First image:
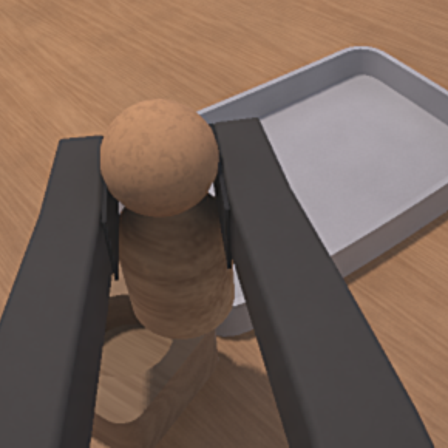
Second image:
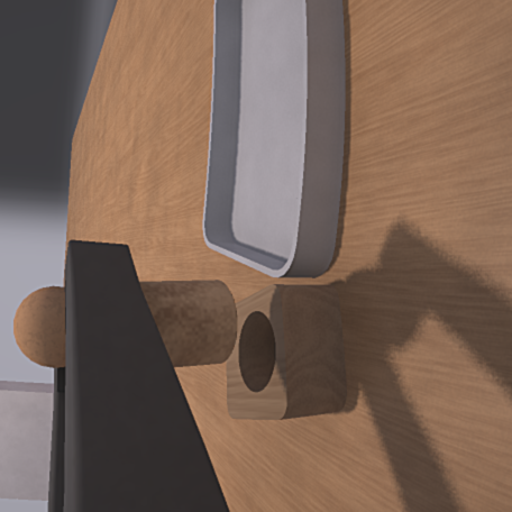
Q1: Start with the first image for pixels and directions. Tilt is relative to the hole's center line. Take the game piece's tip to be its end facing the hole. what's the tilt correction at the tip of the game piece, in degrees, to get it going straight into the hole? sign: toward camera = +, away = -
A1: +4°
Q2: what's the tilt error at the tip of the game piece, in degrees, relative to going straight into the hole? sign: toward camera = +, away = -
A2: -4°
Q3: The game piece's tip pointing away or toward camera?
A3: away
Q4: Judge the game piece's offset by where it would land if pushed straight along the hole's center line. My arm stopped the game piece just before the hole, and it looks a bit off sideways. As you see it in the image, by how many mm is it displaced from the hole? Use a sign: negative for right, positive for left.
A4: -17.4 mm
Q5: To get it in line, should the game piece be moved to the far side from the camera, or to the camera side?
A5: To the far side from the camera, 7.3 mm.
